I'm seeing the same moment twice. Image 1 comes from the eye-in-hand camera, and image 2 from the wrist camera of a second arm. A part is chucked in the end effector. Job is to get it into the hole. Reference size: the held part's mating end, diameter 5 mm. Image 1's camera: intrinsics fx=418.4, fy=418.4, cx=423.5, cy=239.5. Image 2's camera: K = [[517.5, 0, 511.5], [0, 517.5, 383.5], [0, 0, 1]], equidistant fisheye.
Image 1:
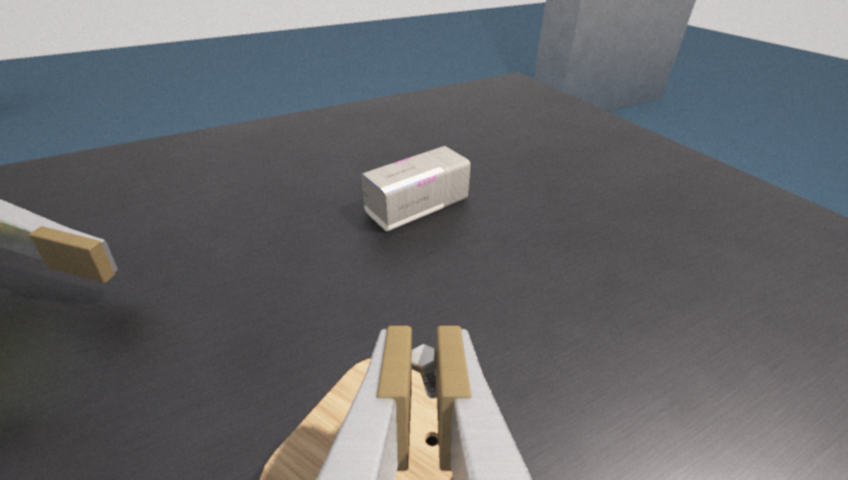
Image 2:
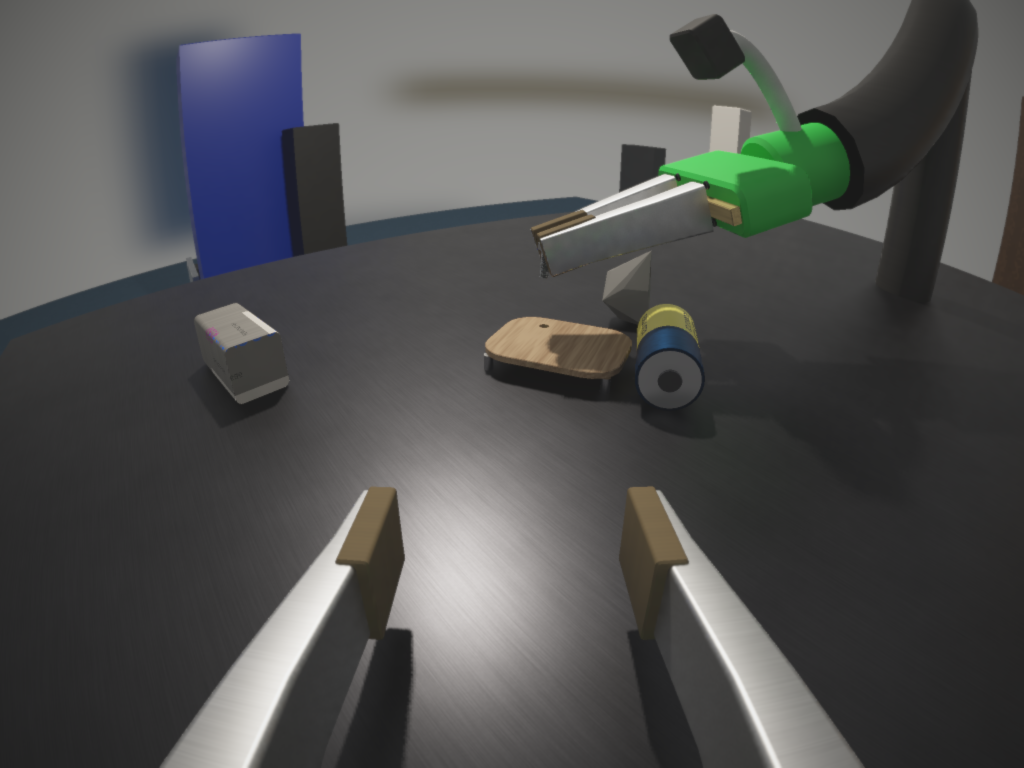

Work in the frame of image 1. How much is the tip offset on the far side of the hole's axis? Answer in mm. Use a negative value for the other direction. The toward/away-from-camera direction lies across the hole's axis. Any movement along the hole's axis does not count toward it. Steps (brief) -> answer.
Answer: Image 1: tip at (433, 392), hole at (432, 438)
Image 2: tip at (543, 276), hole at (544, 326)
Let g be the gap along the axis, d the offset away from image 1's camera, and s the offset to the right in image 1
s ≈ 0.0 mm
In image 1 it looks 14.1 mm out along the axis: 0.44 g + 0.9 d = 14.1
In image 2 it looks 27.5 mm out along the axis: 0.93 g - 0.08 d + 0.37 s = 27.5
Solving: g = 29.7 mm, d = 1.2 mm
Final answer: 1.2

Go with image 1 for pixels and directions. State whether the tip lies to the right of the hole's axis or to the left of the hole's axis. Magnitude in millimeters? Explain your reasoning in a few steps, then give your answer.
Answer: Tip at (433, 392), hole at (432, 438)
Gap along the axis ≈ 29.8 mm
Pushed straight in, it lands at (432, 435)
Its miss has a component of 0.1 px left
Scale that way ≈ 2.63 px/mm
Offset = 0.1 / 2.63 = 0.0 mm
Final answer: 0.0 mm

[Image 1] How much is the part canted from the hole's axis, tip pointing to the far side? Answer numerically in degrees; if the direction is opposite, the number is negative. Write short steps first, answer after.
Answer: Tip at (433, 392)
20 mm back along its center line: (423, 357)
If it were straight, that would be at (434, 356)
The difference has a component of 0.6 px to the near side
At about 2.74 px/mm, that's 0.6 / 2.74 = 0.2 mm
Its rear end leans asin(0.2 / 20) = 1° that way, so its tip points to the far side
Final answer: 1

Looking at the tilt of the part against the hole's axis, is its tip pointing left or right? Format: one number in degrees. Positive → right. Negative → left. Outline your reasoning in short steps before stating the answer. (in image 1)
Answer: Tip at (433, 392)
20 mm back along its center line: (423, 357)
If it were straight, that would be at (434, 356)
The difference has a component of 10.7 px left
At about 3.26 px/mm, that's 10.7 / 3.26 = 3.3 mm
Its rear end leans asin(3.3 / 20) = 9° that way, so its tip points right
Final answer: 9
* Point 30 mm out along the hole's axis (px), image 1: (433, 395)
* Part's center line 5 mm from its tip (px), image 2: (544, 268)
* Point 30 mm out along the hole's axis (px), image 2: (545, 276)
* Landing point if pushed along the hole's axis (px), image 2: (542, 326)
